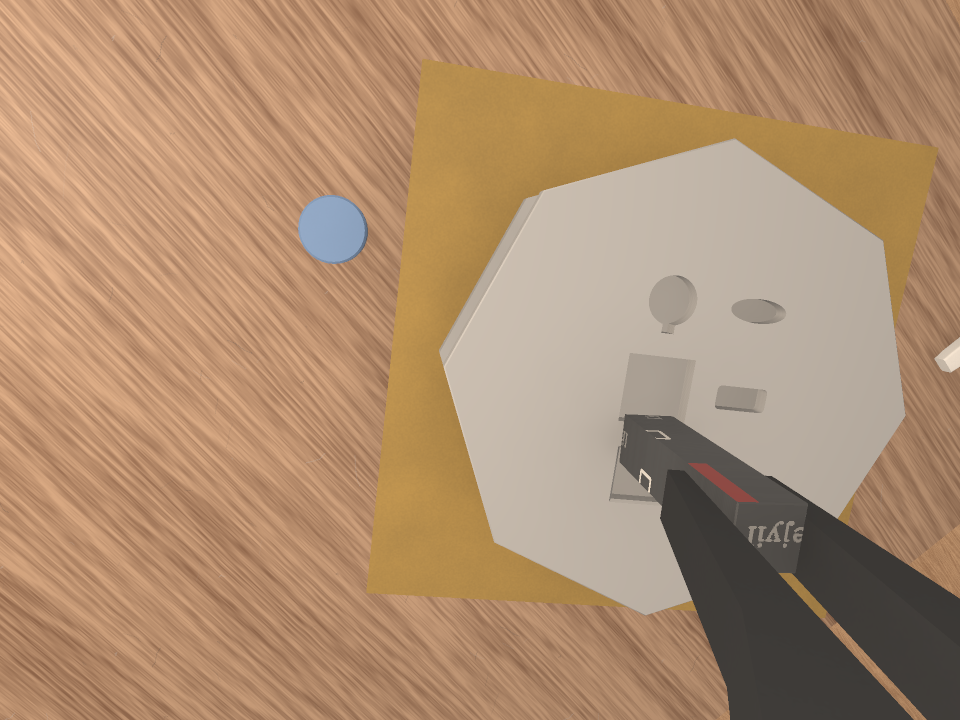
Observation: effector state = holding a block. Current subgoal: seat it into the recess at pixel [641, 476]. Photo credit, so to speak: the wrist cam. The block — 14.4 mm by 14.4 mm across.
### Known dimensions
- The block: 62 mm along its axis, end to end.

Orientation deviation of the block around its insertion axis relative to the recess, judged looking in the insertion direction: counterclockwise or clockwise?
counterclockwise

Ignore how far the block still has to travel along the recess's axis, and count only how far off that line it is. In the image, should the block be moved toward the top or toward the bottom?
Bottom

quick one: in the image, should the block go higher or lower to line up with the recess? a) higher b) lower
b

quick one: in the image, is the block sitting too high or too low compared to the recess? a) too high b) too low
a
